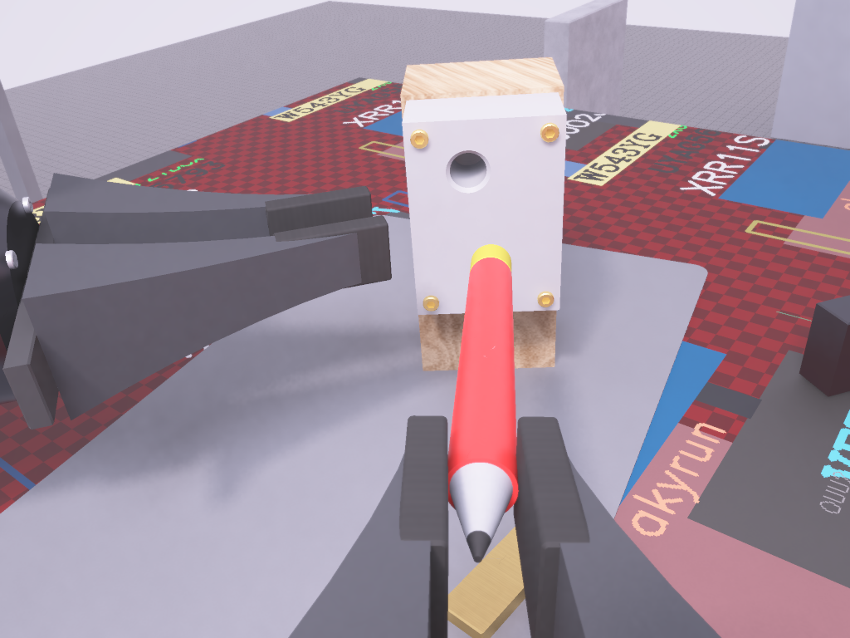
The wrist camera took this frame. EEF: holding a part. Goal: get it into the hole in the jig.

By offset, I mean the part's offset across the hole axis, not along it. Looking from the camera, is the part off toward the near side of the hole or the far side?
Far side
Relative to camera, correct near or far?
Near
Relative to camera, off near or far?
Far
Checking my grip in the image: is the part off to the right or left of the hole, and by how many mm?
Right, 5.8 mm
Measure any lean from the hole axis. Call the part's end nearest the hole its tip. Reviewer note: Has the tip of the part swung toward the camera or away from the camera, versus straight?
The tip has swung 9.4° away from the camera.
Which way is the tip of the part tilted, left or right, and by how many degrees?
Right, 2.5 degrees
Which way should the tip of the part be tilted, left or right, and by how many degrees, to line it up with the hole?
Left, 2.5 degrees
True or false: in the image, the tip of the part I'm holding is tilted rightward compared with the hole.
True
